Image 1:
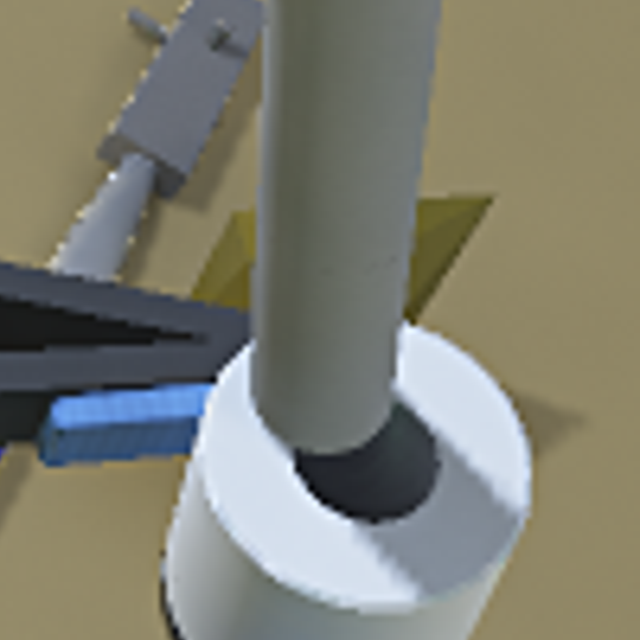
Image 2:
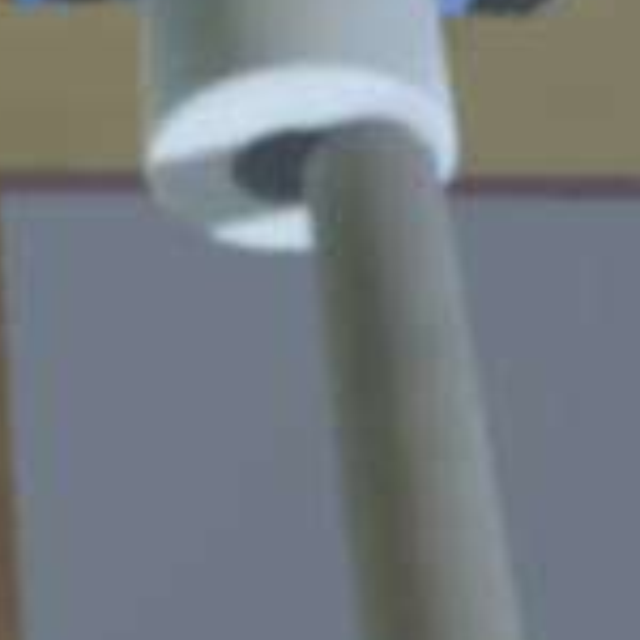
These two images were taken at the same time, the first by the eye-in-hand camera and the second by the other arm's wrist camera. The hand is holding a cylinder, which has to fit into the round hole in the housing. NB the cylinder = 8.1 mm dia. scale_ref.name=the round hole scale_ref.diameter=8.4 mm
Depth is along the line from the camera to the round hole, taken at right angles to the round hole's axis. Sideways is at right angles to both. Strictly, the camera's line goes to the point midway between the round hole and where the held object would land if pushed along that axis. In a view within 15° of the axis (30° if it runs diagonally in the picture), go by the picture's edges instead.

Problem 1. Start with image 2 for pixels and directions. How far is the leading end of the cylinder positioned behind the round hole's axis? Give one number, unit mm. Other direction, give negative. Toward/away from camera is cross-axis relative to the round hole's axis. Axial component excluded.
-1
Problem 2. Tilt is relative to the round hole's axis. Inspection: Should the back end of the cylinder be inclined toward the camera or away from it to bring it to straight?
The back end should be inclined 6° away from the camera.
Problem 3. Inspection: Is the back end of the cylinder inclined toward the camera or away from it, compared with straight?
The back end is inclined 6° toward the camera.
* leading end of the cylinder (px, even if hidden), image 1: (320, 395)
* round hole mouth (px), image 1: (365, 456)
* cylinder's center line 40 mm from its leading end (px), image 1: (347, 70)
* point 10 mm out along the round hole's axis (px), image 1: (393, 383)
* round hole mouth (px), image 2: (298, 166)
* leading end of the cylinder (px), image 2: (369, 160)
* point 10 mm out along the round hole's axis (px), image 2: (309, 299)
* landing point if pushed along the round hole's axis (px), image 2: (368, 153)
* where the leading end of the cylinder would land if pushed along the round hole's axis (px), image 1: (319, 398)
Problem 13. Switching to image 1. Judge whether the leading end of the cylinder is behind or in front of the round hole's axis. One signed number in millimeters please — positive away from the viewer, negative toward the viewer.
2
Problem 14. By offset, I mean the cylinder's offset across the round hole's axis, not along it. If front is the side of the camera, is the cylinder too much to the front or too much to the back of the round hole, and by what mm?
Too much to the back, 2 mm.
